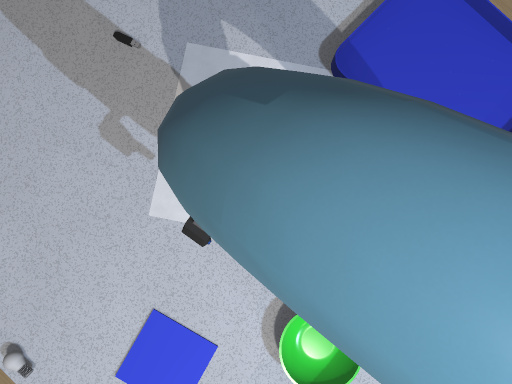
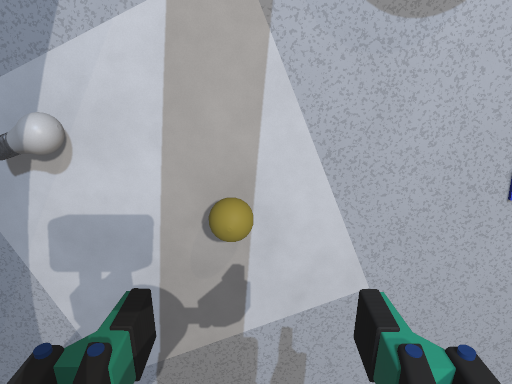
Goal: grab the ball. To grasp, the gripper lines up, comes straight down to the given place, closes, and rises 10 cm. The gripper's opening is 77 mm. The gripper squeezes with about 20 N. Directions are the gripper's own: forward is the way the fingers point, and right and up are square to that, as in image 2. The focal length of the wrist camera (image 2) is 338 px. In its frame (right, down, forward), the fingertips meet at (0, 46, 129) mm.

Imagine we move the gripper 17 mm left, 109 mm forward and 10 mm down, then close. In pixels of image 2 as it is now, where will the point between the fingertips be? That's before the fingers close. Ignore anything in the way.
(231, 218)

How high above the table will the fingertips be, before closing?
37 mm

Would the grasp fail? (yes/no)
yes

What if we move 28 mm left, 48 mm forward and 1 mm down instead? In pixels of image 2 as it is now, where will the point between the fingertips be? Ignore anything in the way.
(200, 250)

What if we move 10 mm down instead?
(254, 335)
